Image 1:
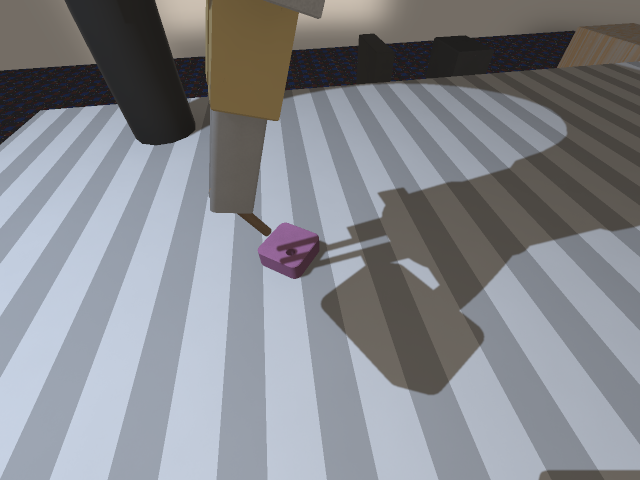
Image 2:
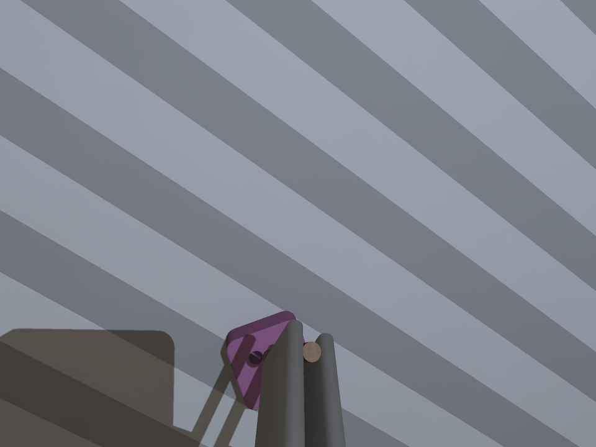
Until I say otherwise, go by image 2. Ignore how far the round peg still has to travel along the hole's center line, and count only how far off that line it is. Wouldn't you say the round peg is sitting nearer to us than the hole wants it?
Yes
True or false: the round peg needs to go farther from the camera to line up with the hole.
True
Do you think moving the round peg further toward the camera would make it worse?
Yes
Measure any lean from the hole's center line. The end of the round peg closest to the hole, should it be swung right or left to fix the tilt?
It should be swung right.
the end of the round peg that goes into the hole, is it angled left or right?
left
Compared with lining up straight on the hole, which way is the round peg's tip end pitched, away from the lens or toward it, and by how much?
Away from the lens, 24°
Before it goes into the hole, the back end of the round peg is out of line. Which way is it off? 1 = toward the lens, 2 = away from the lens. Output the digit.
1
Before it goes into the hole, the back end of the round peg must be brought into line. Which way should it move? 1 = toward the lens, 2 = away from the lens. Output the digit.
2
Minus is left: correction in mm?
-5.9 mm
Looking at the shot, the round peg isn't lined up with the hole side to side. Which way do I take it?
Left
